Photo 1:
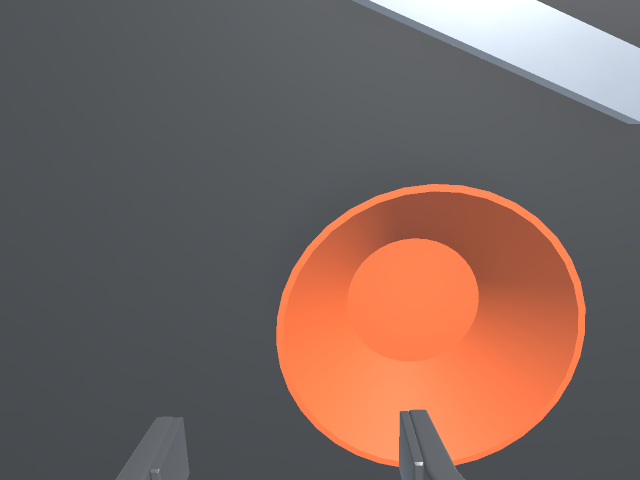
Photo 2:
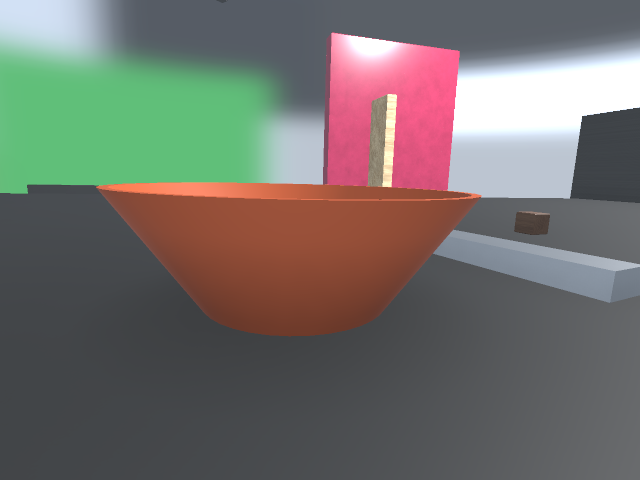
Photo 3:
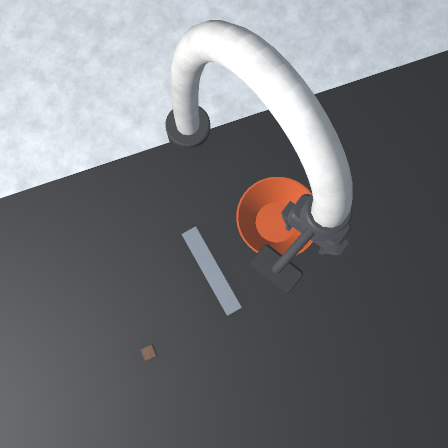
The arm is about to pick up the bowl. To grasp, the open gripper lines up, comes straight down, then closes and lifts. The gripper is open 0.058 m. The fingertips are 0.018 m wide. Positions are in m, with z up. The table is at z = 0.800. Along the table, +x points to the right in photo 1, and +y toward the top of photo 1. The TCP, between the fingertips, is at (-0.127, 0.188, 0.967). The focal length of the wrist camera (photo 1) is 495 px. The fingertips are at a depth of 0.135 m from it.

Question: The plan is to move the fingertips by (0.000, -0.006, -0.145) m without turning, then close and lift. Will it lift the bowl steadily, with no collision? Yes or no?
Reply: No
